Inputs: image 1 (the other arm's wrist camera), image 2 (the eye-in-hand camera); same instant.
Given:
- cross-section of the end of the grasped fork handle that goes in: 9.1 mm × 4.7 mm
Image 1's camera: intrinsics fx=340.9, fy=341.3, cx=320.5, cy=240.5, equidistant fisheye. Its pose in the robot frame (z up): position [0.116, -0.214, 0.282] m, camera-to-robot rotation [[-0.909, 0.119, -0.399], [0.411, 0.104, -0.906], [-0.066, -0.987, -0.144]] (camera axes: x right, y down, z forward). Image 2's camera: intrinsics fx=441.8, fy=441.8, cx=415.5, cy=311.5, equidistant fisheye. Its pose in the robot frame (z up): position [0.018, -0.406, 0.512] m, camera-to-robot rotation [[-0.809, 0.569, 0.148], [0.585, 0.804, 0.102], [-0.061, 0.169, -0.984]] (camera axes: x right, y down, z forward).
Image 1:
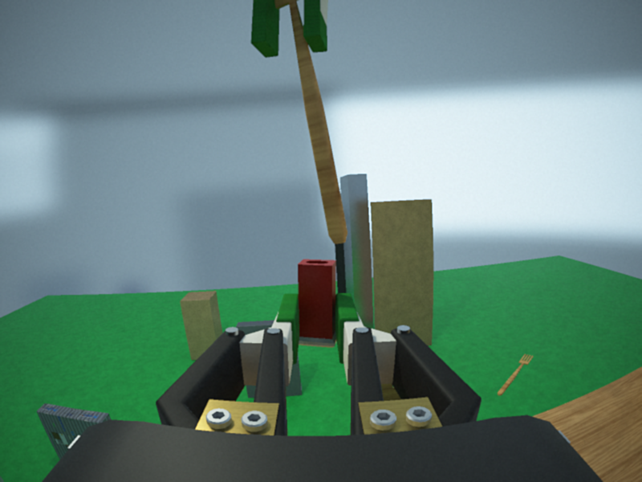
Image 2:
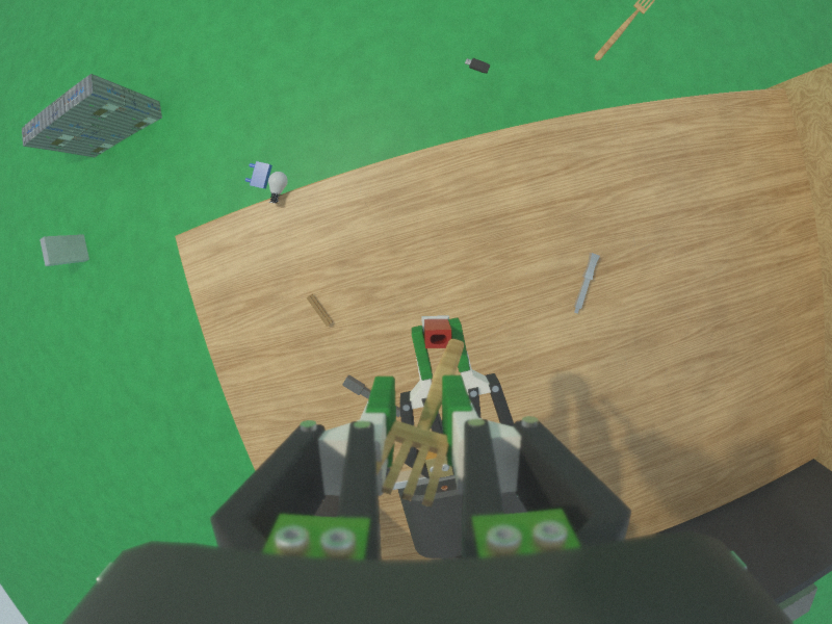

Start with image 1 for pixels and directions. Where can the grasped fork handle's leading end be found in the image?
[339, 242]
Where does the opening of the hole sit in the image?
[317, 262]
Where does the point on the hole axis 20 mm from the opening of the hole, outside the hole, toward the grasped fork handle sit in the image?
[316, 219]
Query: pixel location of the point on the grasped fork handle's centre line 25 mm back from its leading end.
[329, 188]
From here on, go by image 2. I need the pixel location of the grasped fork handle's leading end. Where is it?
[457, 342]
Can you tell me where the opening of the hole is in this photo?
[438, 339]
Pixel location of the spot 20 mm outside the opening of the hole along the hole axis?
[440, 347]
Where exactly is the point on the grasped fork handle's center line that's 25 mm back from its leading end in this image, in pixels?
[452, 353]
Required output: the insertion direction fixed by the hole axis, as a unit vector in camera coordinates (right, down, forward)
[0.00, -0.17, 0.99]
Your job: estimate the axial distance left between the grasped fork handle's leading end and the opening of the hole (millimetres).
9.3
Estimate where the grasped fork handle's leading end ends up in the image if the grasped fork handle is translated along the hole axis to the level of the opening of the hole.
[455, 338]
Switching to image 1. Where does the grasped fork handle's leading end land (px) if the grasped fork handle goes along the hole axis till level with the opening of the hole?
[339, 262]
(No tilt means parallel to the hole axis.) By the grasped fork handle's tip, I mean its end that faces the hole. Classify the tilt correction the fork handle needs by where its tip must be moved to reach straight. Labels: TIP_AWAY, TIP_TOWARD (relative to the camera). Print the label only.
TIP_AWAY
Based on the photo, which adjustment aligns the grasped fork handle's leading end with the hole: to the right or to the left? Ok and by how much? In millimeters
10.3 mm left
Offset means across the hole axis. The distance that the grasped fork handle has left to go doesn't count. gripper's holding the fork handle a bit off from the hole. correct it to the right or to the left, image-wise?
to the left
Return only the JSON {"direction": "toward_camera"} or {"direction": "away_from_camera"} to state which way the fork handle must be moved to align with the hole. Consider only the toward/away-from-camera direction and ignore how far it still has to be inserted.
{"direction": "away_from_camera"}
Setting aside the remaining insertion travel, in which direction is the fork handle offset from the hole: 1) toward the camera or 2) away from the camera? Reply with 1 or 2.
1
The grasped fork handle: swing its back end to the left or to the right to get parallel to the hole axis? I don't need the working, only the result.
Right
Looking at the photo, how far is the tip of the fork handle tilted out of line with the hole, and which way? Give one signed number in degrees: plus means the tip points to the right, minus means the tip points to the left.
10°
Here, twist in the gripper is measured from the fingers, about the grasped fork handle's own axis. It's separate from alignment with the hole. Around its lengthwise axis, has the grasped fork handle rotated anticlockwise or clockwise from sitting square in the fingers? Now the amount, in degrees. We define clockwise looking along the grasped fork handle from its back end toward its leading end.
15 degrees clockwise
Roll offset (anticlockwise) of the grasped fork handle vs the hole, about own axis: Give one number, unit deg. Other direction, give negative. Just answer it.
-15
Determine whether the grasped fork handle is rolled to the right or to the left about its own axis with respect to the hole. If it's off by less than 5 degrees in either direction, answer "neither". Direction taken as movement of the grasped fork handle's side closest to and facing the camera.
Left
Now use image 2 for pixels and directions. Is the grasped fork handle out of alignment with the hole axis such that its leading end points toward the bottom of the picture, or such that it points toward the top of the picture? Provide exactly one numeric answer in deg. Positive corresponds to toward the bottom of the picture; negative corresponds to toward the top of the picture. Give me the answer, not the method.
0
